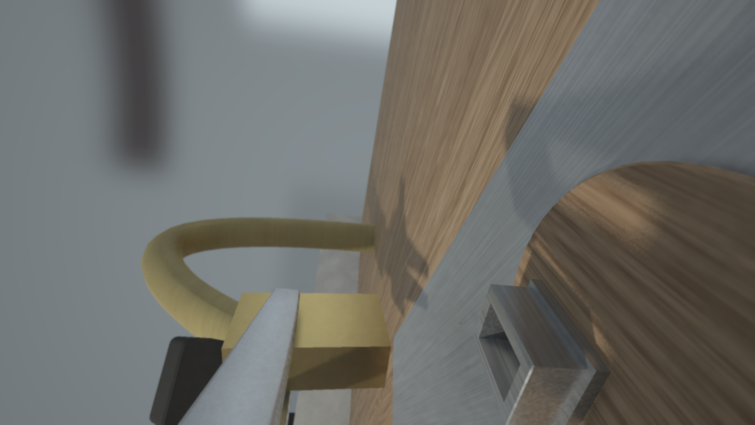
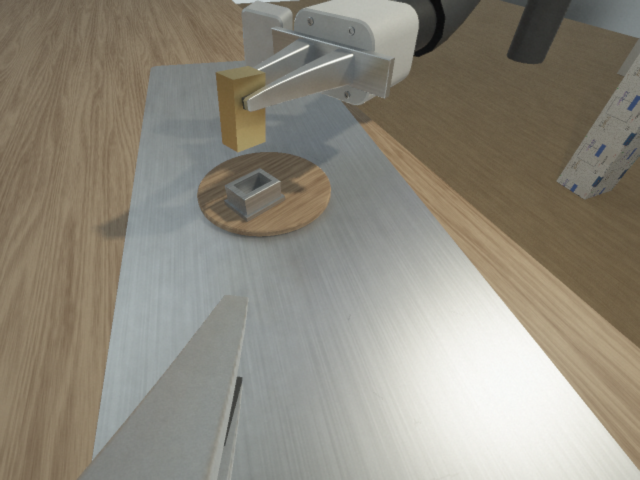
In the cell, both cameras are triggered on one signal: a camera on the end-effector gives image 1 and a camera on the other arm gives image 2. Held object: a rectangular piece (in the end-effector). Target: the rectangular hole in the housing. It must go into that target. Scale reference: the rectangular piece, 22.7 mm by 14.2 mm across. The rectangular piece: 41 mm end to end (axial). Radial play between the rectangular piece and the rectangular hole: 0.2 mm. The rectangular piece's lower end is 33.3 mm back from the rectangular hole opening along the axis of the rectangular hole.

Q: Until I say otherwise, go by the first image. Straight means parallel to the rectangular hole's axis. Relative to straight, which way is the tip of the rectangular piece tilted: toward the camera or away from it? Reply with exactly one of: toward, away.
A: away

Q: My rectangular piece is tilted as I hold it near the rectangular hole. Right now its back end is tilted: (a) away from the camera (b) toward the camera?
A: b

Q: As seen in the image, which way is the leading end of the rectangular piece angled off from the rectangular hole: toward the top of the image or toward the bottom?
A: top

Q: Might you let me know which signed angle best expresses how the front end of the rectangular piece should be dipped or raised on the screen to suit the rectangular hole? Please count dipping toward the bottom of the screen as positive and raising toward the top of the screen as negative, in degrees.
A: +4°

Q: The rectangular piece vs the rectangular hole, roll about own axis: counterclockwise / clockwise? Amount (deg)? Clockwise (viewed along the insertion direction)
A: counterclockwise, 4°

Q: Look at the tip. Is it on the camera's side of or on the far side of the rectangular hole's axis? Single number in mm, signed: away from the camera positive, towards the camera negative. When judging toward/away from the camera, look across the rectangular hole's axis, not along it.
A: 4.0

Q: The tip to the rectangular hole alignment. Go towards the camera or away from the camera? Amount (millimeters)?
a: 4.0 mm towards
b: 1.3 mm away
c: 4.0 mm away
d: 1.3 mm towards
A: a
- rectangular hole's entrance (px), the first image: x=496, y=349
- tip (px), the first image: x=381, y=337
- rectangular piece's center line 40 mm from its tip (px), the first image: x=238, y=338
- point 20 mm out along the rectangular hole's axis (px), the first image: x=429, y=344
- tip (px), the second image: x=244, y=142
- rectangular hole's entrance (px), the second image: x=252, y=182
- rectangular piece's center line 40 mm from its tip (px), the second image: x=241, y=74
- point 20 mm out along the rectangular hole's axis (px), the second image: x=249, y=157
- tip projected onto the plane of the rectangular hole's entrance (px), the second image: x=250, y=186
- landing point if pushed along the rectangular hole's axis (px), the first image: x=490, y=345

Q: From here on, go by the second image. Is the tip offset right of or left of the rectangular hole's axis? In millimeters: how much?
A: left, 1.8 mm

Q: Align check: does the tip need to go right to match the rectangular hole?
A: yes
